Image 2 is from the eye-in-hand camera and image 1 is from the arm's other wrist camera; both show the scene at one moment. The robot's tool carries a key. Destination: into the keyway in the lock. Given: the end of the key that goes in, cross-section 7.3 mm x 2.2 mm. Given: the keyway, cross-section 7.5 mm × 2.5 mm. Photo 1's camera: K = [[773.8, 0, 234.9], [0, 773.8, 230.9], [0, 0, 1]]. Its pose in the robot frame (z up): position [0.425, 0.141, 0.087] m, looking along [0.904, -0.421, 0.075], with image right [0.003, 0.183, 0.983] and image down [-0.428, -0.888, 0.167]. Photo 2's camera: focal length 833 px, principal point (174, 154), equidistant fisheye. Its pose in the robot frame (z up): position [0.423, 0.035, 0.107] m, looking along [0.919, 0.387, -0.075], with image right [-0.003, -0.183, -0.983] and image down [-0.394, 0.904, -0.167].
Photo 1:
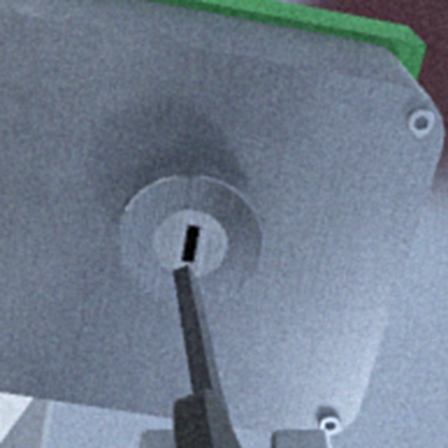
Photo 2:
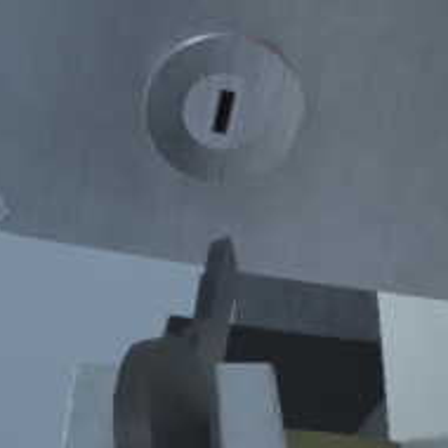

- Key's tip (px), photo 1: (187, 277)
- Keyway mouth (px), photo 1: (190, 243)
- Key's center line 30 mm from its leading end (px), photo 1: (214, 417)
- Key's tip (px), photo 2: (224, 244)
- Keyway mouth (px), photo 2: (223, 112)
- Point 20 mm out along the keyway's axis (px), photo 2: (232, 161)
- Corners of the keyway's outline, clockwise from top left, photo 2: (221, 89), (236, 91), (226, 134), (211, 131)
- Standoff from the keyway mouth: 28 mm
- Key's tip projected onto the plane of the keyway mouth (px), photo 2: (214, 161)
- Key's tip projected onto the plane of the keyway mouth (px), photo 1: (197, 199)

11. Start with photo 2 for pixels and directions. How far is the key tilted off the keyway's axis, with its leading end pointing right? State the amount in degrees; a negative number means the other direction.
8.5

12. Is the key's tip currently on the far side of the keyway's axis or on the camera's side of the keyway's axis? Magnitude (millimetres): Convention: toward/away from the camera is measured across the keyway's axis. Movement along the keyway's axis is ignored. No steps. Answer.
Far side, 8 mm

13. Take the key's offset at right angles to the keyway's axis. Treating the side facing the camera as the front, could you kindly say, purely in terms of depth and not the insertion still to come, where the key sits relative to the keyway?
Behind it

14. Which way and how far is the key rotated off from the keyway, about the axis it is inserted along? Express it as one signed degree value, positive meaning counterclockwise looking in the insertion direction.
+30.0°

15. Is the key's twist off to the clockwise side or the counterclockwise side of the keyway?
counterclockwise

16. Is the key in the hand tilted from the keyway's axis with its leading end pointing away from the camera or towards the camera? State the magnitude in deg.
Away, 3.4°

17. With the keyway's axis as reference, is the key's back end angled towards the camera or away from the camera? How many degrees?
Towards, 3.4°
